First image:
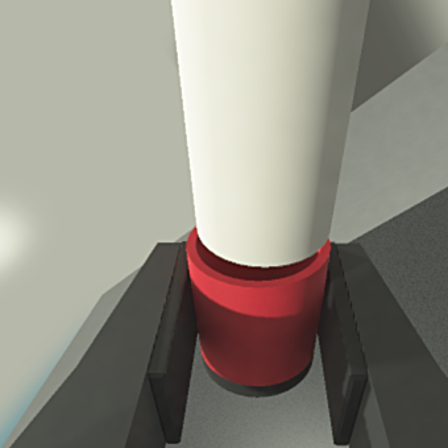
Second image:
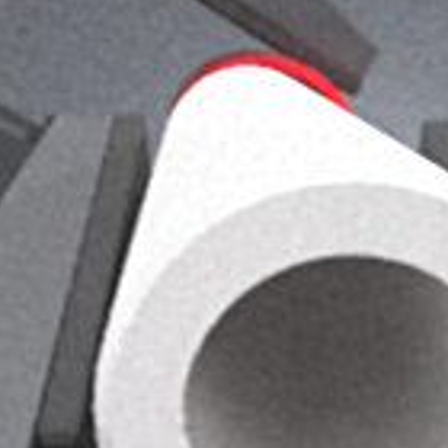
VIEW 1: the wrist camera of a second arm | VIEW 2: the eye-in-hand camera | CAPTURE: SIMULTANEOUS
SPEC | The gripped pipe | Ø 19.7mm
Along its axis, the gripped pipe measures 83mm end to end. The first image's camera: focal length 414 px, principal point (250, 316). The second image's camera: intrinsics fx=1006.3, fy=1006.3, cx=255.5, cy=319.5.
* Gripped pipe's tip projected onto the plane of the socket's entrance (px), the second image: (243, 148)

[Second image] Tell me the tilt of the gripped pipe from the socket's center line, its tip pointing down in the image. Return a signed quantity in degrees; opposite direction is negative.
1

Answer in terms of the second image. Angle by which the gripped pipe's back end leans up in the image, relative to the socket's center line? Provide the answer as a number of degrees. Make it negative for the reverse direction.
1
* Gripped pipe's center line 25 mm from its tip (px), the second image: (259, 186)

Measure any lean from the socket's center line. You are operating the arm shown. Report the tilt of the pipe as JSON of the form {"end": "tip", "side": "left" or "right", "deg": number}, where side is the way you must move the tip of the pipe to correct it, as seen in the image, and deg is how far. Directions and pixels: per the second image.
{"end": "tip", "side": "left", "deg": 3}
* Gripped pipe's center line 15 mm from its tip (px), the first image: (266, 120)
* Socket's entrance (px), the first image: (258, 240)
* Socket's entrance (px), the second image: (267, 155)
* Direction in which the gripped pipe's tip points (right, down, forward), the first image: [0.00, 0.68, 0.74]
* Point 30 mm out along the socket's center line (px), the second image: (302, 199)
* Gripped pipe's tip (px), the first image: (263, 223)
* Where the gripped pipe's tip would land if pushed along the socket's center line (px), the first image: (263, 252)

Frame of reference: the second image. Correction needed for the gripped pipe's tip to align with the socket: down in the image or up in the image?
Down

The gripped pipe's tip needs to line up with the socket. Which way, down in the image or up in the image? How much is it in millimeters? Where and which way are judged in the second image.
0.9 mm down
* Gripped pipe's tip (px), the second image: (247, 154)
